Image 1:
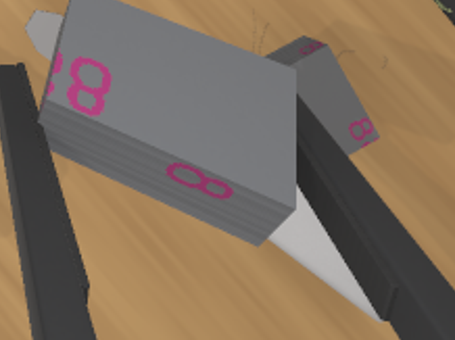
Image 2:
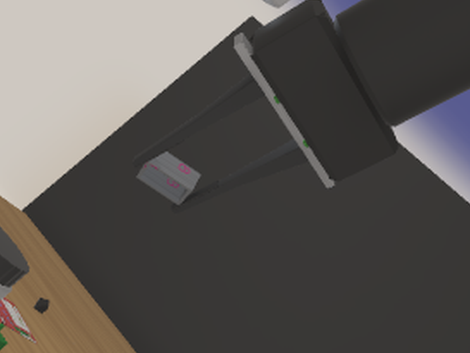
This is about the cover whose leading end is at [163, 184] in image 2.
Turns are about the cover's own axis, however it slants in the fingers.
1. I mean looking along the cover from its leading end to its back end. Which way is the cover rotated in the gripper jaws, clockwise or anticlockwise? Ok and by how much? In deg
Anticlockwise, 25.0°

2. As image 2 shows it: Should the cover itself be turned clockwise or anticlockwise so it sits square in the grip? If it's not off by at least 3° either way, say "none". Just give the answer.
Clockwise

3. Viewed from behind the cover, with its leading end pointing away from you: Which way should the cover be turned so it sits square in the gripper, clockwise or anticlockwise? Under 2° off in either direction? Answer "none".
Anticlockwise

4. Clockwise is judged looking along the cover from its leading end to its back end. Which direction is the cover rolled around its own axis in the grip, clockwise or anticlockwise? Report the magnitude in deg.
Anticlockwise, 25.0°
